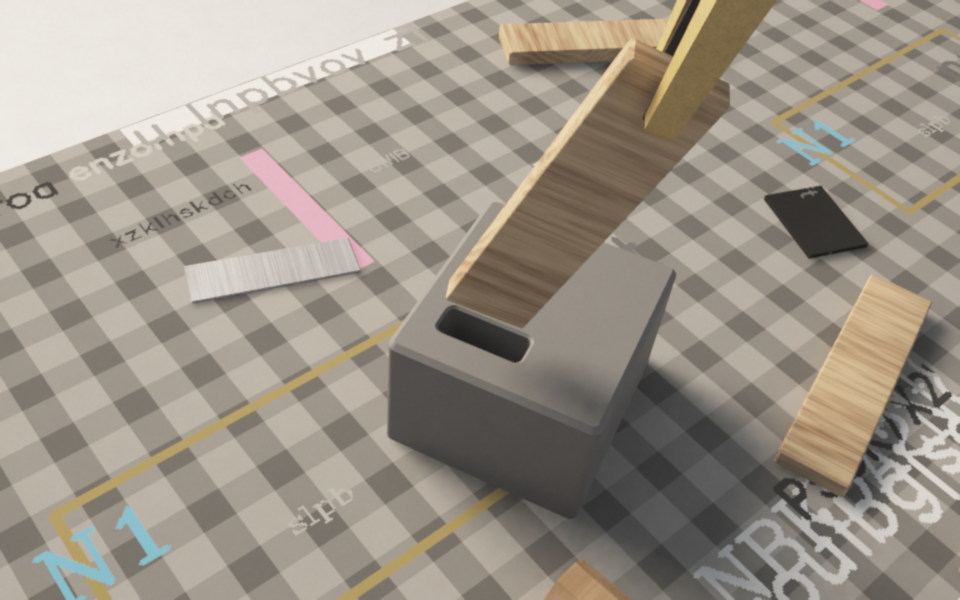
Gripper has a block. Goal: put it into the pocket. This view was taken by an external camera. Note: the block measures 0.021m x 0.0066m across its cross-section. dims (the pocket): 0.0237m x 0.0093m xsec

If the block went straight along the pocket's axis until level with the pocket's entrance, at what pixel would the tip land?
(481, 339)

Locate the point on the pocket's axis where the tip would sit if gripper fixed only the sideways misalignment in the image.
(488, 299)

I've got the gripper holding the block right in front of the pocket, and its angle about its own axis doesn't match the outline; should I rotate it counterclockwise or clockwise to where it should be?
Rotate it 18.2° clockwise.

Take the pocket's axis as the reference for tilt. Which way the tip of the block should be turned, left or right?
It should be turned to the right.

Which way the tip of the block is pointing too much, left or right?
It points too much to the left.

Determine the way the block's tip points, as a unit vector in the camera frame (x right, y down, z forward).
[-0.40, 0.48, 0.78]

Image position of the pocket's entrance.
(484, 333)

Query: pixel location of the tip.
(485, 305)

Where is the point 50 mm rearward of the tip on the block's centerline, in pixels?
(582, 189)

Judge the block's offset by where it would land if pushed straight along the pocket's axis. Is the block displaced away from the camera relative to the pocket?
No

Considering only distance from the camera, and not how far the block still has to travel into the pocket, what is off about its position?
It is too close to the camera

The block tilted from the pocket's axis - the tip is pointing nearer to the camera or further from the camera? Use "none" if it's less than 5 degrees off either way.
further

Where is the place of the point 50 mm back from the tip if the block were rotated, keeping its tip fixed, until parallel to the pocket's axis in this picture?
(506, 144)

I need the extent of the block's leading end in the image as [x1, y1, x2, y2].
[447, 283, 522, 327]
